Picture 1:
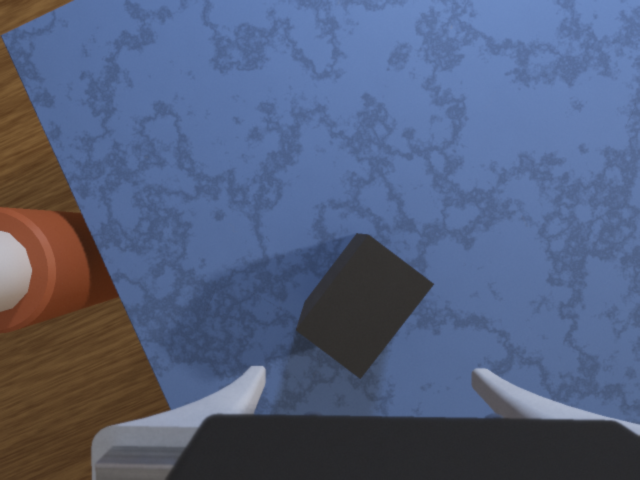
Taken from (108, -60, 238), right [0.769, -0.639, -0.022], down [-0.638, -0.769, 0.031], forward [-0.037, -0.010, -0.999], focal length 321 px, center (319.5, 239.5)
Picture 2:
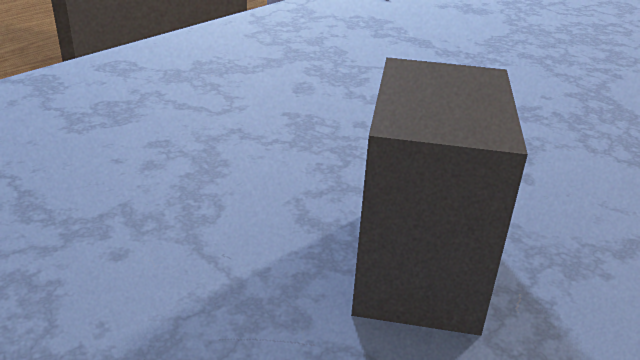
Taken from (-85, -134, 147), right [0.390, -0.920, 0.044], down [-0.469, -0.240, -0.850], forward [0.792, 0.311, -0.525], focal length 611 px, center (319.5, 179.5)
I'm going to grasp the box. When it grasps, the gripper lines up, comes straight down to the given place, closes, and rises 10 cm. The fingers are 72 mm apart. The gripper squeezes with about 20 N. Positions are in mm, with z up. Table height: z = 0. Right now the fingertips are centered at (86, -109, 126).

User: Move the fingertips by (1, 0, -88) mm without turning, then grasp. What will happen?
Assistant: It's held firmly, and lifts cleanly.

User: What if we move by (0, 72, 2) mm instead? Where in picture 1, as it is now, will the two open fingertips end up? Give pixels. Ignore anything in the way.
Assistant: (129, 218) and (339, 218)

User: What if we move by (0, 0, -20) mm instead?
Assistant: (274, 354) and (449, 356)

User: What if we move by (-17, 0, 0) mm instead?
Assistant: (228, 406) and (432, 409)

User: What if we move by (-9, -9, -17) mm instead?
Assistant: (271, 387) and (449, 390)
